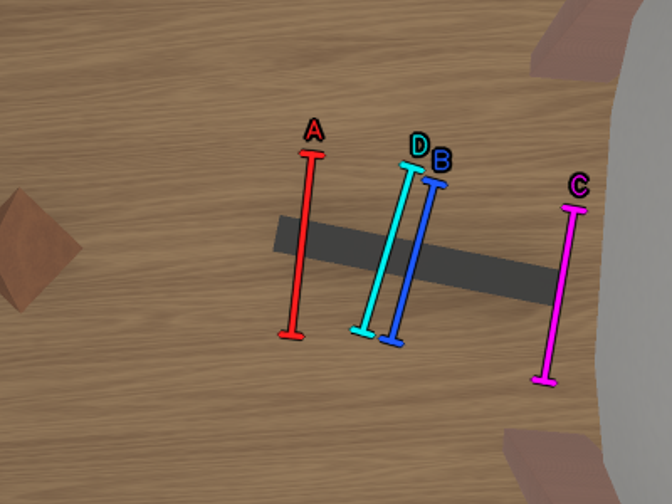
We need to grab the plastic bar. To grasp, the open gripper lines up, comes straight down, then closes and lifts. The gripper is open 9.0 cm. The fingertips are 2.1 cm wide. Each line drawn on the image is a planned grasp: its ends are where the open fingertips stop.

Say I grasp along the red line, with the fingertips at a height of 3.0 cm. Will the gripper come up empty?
Yes.
